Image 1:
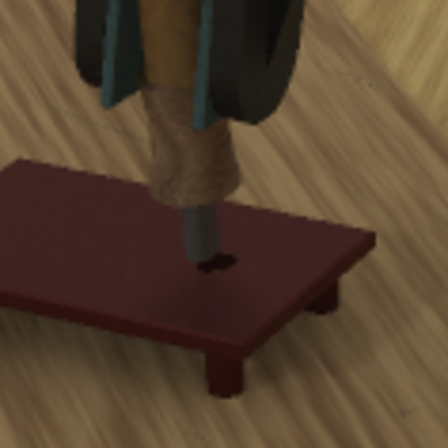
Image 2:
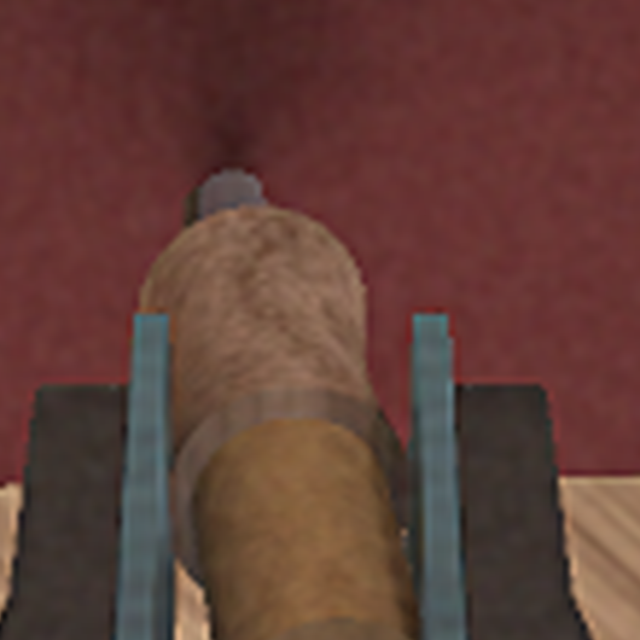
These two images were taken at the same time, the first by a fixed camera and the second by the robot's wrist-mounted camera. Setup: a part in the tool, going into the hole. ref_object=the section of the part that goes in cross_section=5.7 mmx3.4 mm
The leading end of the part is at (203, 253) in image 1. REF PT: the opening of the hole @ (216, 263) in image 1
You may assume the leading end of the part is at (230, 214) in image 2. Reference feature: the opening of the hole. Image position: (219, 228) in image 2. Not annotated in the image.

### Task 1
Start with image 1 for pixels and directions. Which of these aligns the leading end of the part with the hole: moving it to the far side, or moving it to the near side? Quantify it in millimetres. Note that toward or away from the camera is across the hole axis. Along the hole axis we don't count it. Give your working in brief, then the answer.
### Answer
Image 1: tip at (203, 253), hole at (216, 263)
Image 2: tip at (230, 214), hole at (219, 228)
Let g be the gap along the axis, d the offset away from image 1's camera, and s the offset to the right in image 1
s ≈ -1.7 mm
In image 1 it looks 1.4 mm out along the axis: 0.91 g + 0.42 d = 1.4
In image 2 it looks -0.7 mm out along the axis: 0.59 g + 0.74 d + 0.32 s = -0.7
Solving: g = 2.6 mm, d = -2.3 mm
Final answer: Far side, 2.3 mm
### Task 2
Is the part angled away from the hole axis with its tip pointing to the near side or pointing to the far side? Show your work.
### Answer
Tip at (203, 253)
30 mm back along its center line: (180, 47)
If it were straight, that would be at (202, 42)
The difference has a component of 4.0 px to the near side
At about 2.88 px/mm, that's 4.0 / 2.88 = 1.4 mm
Its back end leans asin(1.4 / 30) = 3° that way, so its tip points to the far side
Final answer: Far side
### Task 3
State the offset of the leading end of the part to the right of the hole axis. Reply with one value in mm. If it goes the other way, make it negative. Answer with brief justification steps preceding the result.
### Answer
Tip at (203, 253), hole at (216, 263)
Gap along the axis ≈ 2.6 mm
Pushed straight in, it lands at (203, 270)
Its miss has a component of 12.9 px left
Scale that way ≈ 7.55 px/mm
Offset = 12.9 / 7.55 = 1.7 mm
Final answer: -1.7
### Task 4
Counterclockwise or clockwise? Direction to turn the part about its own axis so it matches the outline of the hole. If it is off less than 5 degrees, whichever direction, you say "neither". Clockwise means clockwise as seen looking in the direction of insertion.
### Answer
neither
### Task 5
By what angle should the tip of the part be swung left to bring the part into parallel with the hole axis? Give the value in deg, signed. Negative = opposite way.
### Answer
5
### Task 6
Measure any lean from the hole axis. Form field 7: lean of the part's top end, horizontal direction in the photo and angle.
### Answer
Left, 5°
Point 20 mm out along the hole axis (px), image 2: (235, 461)
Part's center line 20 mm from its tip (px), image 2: (273, 422)
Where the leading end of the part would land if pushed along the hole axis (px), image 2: (228, 187)
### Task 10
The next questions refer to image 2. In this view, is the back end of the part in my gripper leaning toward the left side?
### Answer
No
